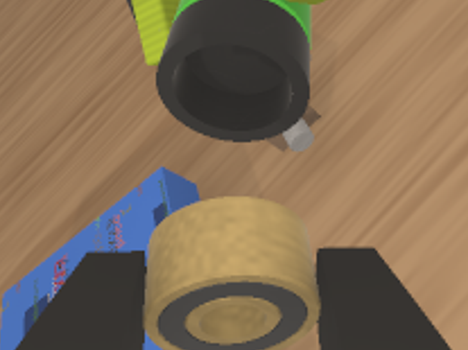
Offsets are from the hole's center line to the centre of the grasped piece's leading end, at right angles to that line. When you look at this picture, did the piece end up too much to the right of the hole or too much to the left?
right
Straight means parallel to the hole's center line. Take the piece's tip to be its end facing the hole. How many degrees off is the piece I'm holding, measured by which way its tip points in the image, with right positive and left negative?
-10.6°
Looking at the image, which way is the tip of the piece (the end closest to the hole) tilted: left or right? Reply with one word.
left
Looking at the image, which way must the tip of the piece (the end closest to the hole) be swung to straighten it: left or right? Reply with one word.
right
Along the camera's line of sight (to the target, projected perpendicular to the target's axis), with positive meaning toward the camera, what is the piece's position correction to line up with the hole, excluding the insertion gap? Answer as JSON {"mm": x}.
{"mm": -1}
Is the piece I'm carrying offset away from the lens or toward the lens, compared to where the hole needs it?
It's offset toward the lens.
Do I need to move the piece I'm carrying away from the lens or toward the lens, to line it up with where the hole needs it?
I need to move it away from the lens.
